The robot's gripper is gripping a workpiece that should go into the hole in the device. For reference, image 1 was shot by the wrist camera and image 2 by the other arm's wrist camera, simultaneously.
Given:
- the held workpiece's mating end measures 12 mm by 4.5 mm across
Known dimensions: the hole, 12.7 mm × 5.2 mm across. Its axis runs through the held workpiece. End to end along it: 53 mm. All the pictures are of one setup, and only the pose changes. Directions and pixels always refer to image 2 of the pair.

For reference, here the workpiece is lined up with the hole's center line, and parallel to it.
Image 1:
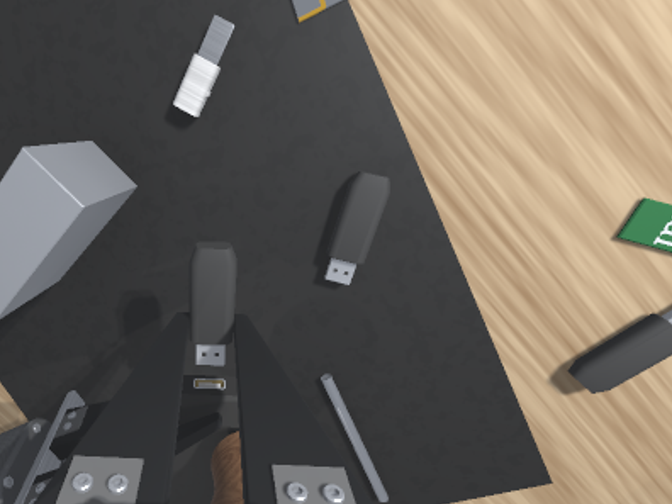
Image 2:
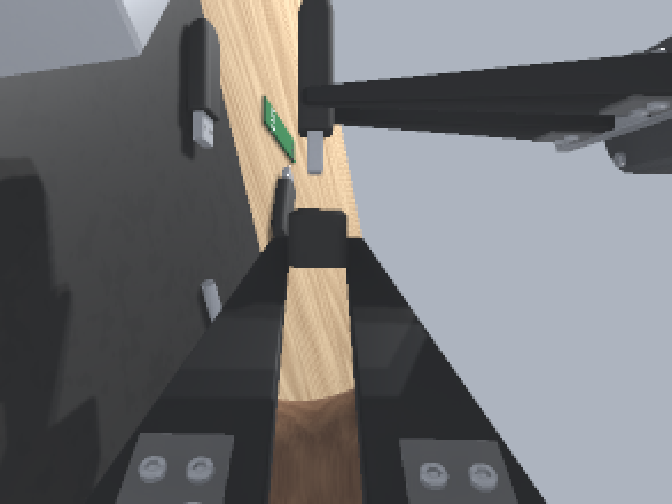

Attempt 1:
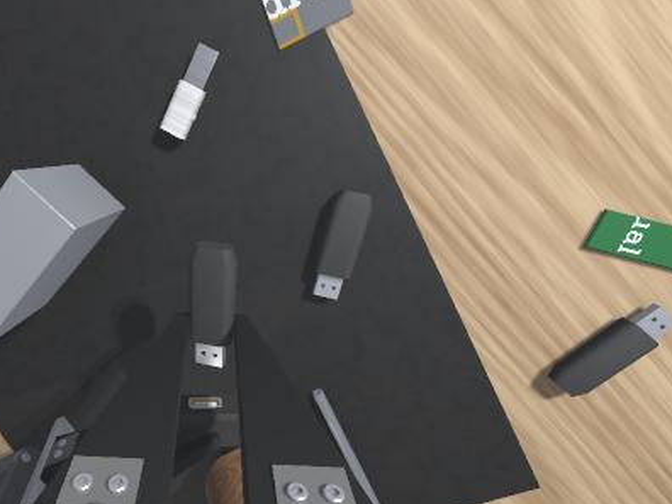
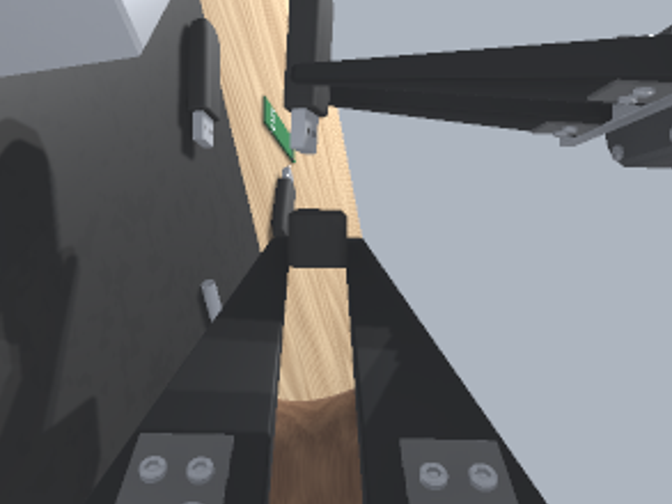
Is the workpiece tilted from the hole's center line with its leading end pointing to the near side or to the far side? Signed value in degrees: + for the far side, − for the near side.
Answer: 0

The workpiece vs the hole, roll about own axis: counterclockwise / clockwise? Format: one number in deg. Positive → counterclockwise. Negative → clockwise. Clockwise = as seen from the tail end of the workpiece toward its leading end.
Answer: -19

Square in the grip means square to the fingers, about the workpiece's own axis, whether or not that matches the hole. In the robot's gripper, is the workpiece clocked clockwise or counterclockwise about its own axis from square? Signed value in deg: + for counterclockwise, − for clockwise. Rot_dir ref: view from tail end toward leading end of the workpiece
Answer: -16

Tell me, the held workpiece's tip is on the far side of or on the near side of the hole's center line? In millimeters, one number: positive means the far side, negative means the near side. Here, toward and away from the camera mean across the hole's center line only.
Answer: 2.1

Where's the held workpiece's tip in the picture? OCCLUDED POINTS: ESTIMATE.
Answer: (303, 151)

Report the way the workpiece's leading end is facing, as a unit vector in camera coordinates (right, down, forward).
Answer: [-0.06, 1.00, -0.05]

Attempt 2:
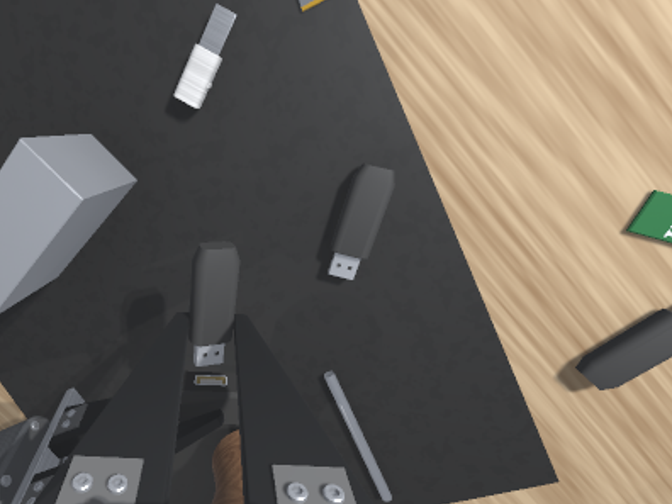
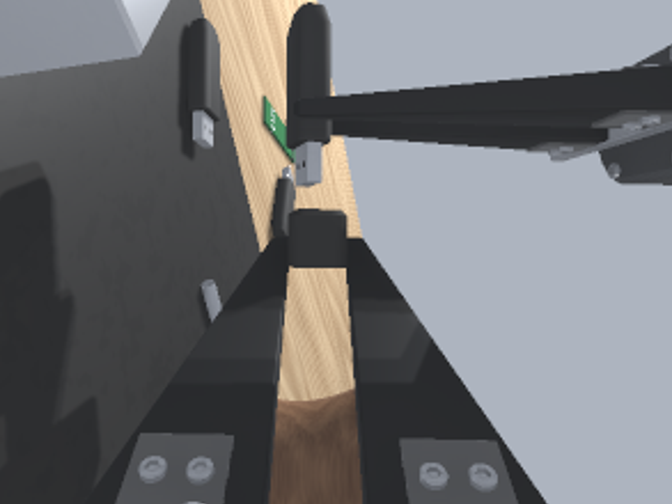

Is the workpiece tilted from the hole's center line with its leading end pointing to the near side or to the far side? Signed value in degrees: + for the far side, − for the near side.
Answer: -2

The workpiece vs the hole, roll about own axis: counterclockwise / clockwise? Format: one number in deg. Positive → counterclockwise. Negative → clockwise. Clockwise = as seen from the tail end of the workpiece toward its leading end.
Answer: 20

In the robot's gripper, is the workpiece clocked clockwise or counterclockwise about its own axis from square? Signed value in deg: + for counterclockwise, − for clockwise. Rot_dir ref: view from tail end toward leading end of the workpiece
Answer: 20

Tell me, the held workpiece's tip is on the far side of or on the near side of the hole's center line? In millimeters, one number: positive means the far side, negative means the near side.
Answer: -1.5

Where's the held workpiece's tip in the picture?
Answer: (307, 184)

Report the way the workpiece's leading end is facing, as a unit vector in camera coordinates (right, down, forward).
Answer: [-0.01, 1.00, -0.09]

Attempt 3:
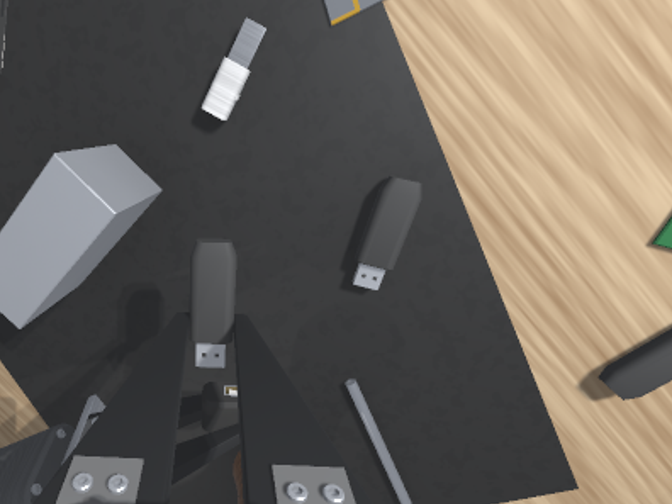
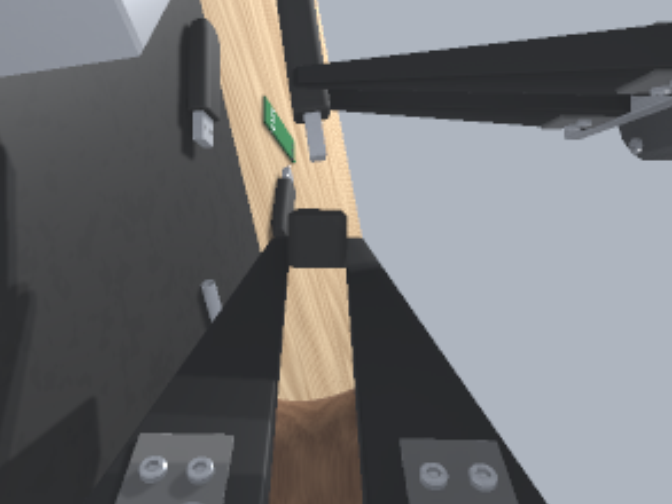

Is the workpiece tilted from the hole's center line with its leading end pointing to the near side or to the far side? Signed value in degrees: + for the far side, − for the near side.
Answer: 0

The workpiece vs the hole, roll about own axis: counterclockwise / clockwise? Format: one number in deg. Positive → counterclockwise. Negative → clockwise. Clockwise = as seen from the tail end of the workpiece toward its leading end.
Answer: 0

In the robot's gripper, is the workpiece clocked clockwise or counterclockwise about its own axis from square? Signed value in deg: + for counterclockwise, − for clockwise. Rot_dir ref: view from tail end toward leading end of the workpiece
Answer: 0

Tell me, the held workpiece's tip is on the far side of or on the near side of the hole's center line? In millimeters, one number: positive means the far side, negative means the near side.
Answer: -13.4

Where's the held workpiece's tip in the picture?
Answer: (318, 158)

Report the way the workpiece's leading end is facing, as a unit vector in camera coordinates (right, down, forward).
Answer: [0.14, 0.99, -0.06]

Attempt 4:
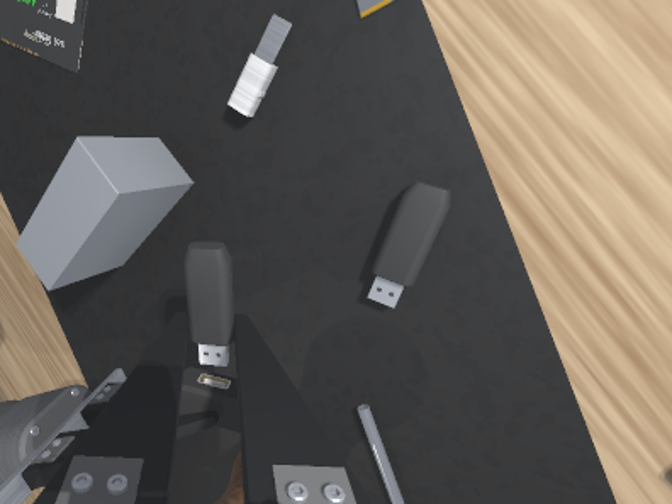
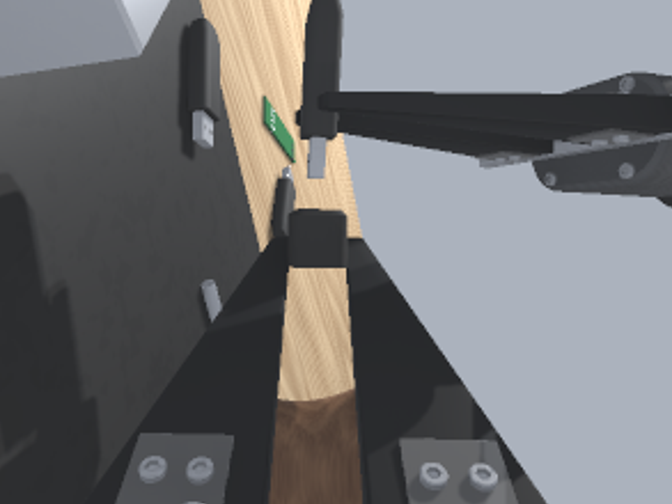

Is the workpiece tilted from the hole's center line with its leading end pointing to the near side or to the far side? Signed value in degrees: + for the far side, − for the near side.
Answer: 5

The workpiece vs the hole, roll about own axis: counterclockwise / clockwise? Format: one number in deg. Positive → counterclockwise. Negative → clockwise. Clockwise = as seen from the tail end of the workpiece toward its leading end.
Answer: 5

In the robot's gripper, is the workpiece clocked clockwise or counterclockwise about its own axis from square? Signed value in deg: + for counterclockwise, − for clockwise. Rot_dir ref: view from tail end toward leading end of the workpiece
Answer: -14

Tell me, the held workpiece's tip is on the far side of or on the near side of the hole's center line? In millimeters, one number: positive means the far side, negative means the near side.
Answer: -0.3

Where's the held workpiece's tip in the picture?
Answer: (315, 178)

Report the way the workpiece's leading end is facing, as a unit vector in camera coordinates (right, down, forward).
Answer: [-0.05, 1.00, 0.03]
